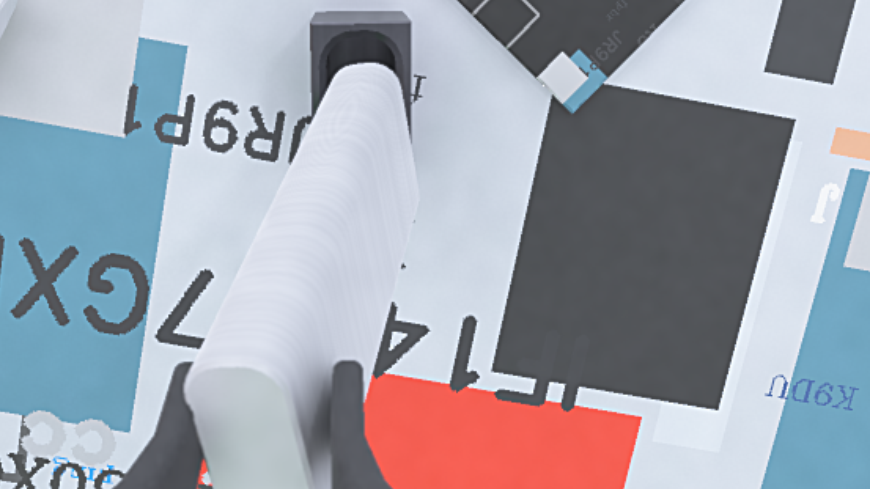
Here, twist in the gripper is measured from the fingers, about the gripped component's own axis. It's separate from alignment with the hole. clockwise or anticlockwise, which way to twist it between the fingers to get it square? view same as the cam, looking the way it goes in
clockwise
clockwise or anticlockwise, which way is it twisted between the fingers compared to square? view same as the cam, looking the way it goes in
anticlockwise
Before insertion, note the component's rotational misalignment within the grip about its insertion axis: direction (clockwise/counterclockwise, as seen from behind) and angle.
Counterclockwise, 10°
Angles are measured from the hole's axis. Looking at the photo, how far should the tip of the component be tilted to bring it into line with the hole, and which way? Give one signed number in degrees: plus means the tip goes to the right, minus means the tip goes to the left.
-10°
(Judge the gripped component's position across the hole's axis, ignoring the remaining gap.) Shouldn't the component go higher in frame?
Yes
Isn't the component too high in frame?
No
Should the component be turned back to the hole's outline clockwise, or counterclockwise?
clockwise
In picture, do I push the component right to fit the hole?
No
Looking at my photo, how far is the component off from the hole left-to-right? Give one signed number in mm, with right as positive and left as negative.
+2.5 mm
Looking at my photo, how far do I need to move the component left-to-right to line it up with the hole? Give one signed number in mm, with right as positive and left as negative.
-2.5 mm
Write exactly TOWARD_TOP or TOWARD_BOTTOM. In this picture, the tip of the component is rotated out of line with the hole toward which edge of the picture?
TOWARD_TOP
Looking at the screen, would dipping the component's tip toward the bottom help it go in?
Yes
